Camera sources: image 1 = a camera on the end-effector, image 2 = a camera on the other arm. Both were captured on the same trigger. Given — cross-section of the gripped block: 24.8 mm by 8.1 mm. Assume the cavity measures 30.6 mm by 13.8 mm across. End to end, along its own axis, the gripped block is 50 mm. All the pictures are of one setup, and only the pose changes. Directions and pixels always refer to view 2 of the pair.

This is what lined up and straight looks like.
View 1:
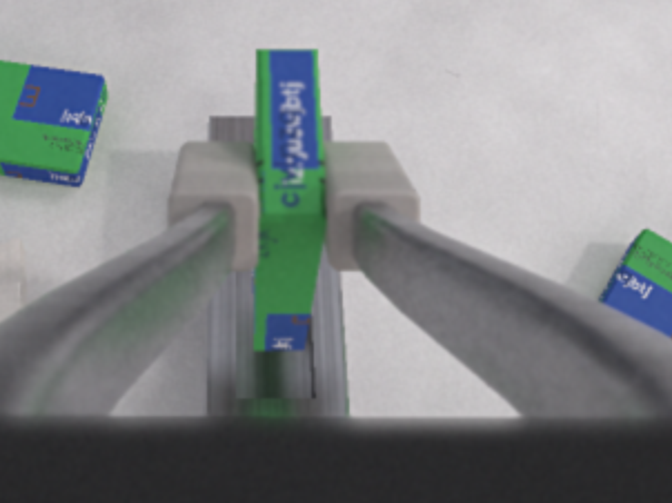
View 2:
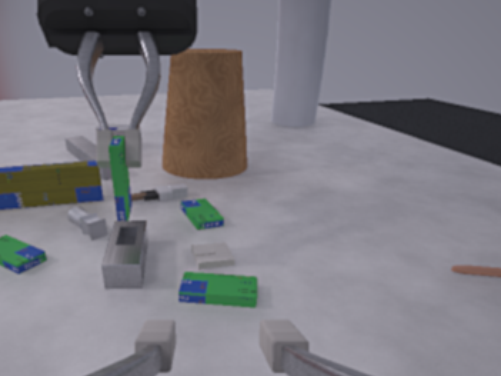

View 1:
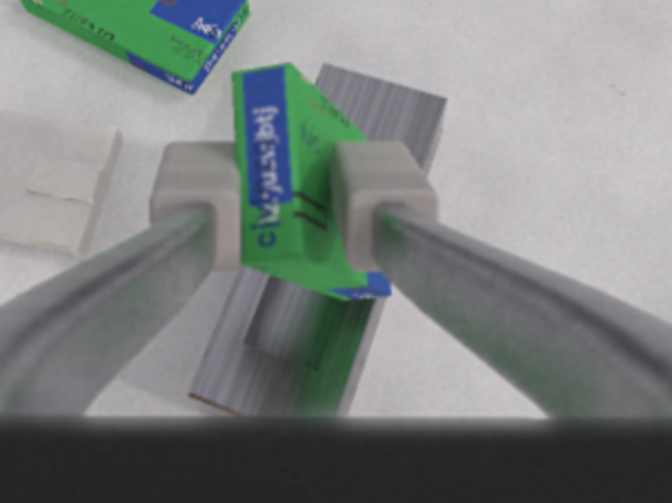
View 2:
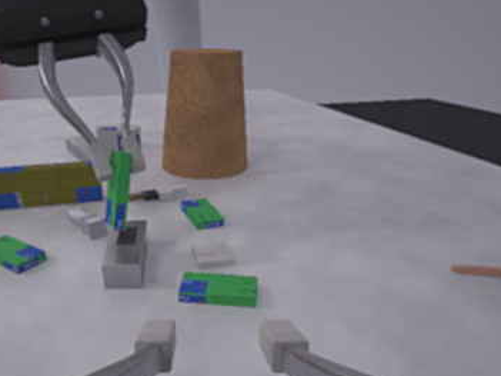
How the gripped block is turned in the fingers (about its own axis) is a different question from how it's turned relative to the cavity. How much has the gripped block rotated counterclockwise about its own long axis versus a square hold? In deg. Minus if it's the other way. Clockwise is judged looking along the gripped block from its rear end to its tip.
2.8
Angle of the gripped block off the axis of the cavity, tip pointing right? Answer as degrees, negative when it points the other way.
-12.0
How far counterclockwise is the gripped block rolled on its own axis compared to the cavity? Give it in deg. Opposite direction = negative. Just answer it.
22.3

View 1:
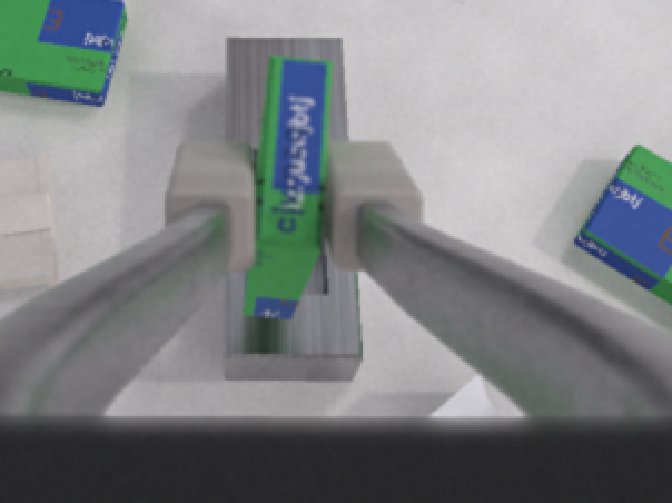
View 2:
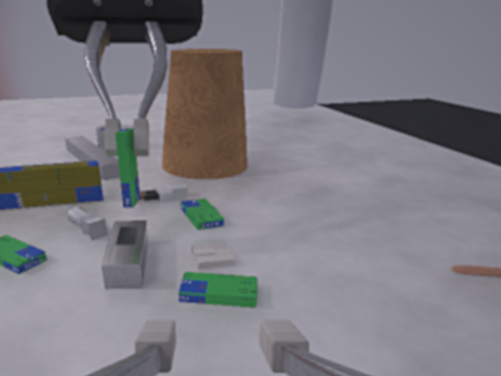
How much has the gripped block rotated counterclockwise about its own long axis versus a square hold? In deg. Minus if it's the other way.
-5.4
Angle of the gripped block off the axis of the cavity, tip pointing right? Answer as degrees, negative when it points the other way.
0.0
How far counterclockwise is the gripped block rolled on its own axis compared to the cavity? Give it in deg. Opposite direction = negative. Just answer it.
-5.3

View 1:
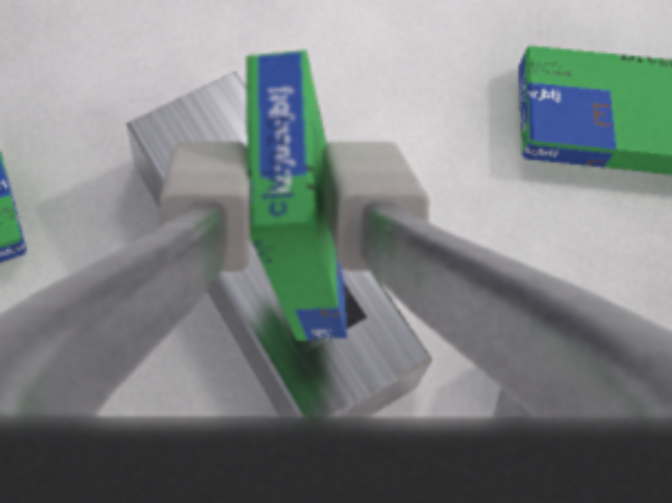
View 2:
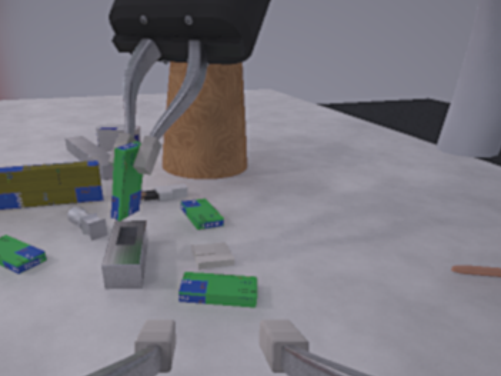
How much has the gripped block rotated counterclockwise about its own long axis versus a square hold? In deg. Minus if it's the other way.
0.3
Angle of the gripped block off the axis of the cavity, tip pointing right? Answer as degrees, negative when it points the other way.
-9.7
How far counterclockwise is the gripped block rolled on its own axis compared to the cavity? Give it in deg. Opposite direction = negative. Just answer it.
-29.7

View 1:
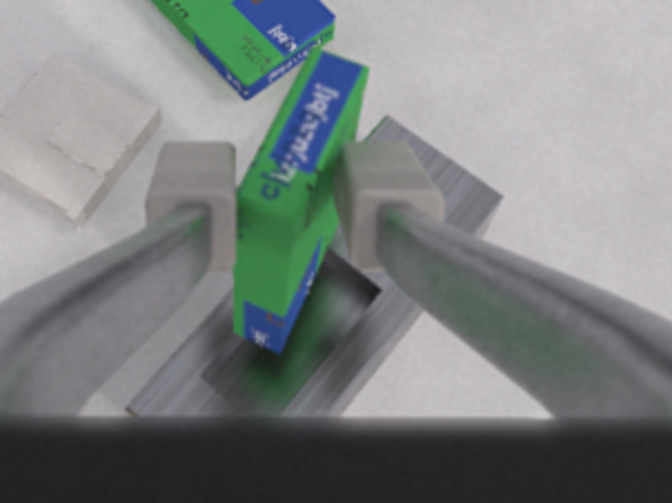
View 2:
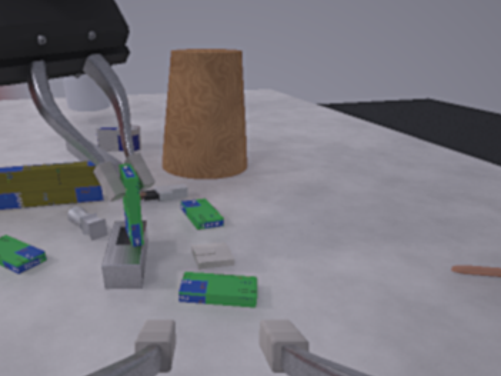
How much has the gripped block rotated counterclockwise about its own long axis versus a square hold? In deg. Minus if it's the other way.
-25.1
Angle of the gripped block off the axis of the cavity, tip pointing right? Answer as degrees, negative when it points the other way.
0.2
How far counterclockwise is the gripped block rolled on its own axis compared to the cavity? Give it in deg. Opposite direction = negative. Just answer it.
16.1

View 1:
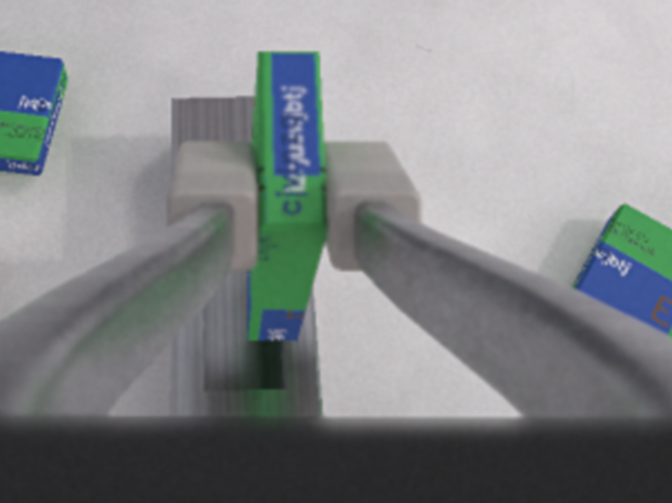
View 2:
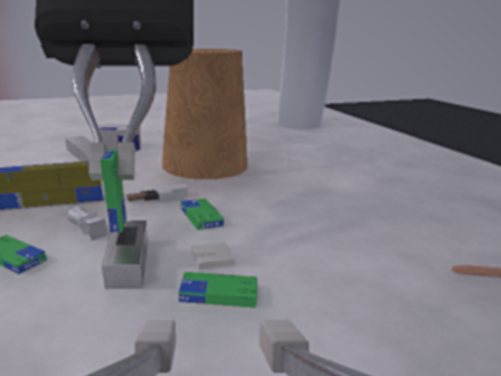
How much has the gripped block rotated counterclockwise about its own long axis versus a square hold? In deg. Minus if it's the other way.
0.0
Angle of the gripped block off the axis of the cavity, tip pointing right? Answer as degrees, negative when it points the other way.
0.5
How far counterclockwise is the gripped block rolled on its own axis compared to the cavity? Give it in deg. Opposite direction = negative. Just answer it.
-1.8
